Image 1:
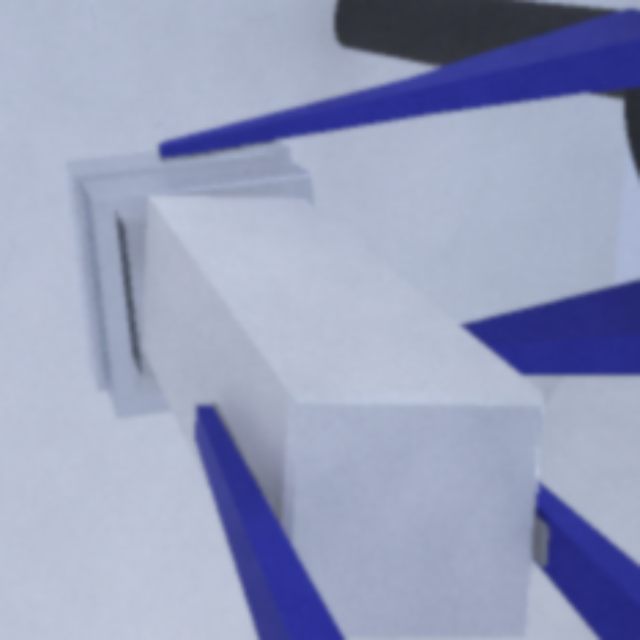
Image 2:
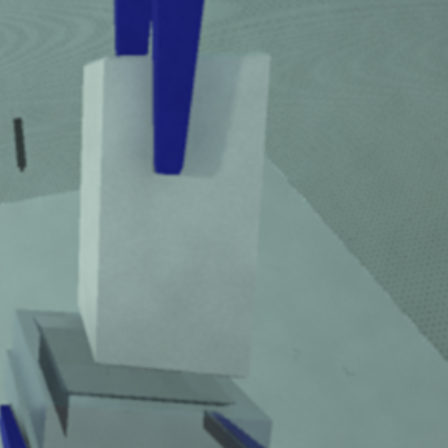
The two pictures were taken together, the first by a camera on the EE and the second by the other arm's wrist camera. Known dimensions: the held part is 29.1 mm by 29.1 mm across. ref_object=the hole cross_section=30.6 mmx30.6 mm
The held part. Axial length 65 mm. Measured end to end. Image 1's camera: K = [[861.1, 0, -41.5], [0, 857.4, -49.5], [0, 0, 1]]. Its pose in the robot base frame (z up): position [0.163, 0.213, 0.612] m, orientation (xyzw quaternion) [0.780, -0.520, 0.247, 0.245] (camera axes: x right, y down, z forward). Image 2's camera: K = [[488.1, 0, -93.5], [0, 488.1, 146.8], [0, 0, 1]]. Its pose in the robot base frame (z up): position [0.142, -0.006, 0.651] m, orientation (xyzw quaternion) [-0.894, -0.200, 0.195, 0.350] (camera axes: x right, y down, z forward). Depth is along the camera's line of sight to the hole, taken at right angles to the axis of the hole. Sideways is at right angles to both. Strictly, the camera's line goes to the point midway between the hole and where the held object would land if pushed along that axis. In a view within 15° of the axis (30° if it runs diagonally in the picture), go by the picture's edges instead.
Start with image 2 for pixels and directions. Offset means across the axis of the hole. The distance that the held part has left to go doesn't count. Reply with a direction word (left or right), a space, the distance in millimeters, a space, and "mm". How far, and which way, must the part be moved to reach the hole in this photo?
left 6.5 mm
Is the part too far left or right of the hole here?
right
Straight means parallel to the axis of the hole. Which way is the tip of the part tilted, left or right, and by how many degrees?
Right, 3 degrees
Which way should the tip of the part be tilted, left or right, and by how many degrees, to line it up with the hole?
Left, 3 degrees
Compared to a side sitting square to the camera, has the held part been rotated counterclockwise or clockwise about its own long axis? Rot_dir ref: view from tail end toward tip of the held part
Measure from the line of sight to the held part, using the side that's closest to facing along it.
counterclockwise
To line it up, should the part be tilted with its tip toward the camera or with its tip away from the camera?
Tilt it 2° with its tip toward the camera.
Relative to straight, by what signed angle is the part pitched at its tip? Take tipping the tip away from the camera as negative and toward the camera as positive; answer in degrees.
-2°
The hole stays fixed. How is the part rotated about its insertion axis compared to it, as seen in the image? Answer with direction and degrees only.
clockwise 8 degrees
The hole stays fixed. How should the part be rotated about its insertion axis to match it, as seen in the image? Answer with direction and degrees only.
counterclockwise 8 degrees
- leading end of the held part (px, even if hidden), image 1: [220, 270]
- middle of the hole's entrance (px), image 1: [214, 297]
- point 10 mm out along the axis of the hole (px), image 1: [231, 319]
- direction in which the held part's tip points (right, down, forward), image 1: [-0.03, -0.06, 1.00]
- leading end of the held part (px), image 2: [150, 338]
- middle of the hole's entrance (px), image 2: [118, 352]
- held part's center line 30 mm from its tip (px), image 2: [155, 214]
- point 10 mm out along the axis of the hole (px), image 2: [122, 313]
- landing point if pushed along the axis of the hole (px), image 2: [149, 356]
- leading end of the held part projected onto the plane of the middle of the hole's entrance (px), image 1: [213, 262]
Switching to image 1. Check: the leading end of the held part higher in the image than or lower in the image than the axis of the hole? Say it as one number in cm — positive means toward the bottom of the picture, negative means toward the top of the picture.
-0.68
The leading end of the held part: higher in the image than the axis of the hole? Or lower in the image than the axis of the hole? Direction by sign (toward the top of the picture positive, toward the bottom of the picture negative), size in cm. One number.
0.68
